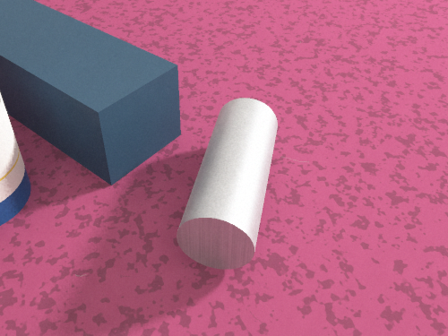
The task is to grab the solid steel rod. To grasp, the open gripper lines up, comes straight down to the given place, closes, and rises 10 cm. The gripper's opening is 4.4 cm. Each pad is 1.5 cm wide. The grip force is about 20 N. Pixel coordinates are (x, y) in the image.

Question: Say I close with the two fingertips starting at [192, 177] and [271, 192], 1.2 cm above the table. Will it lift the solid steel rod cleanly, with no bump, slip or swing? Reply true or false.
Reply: true
